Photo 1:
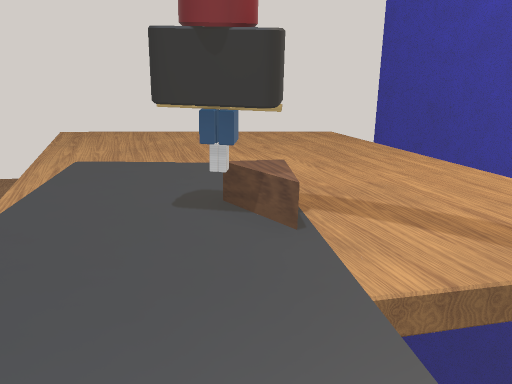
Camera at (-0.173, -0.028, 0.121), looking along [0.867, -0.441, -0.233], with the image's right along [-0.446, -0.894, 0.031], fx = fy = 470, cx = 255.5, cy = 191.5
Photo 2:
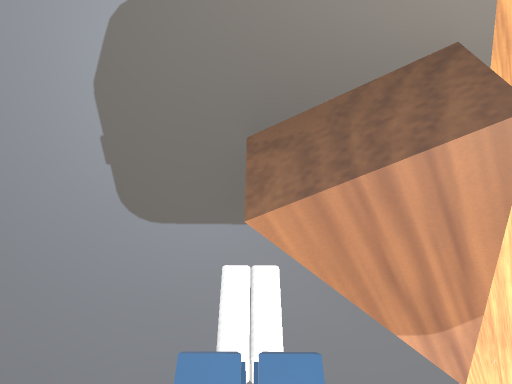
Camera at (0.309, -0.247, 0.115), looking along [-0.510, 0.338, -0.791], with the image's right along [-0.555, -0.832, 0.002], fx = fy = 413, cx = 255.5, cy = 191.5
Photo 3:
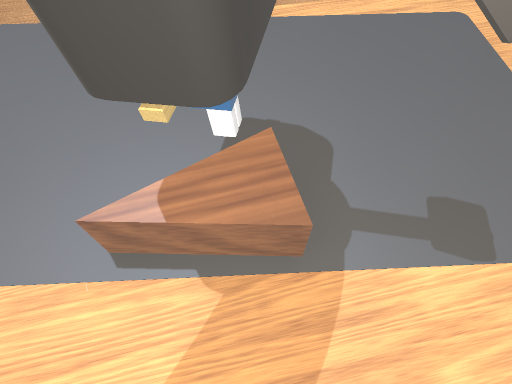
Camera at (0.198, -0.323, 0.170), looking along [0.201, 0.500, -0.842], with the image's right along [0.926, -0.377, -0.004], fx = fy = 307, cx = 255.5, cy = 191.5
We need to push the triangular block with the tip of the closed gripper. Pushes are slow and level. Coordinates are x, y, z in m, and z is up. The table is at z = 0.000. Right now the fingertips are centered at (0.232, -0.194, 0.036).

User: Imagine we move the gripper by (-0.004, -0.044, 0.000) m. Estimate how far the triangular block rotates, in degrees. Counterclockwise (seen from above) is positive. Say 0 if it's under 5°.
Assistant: -33

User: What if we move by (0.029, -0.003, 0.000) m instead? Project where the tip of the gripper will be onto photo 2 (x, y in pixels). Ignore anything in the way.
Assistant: (196, 212)

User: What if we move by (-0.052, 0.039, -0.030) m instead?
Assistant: (244, 323)

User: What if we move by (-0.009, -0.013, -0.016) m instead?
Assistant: (299, 242)

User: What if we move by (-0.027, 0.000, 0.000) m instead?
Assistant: (297, 324)

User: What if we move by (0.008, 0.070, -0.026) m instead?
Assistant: (89, 281)
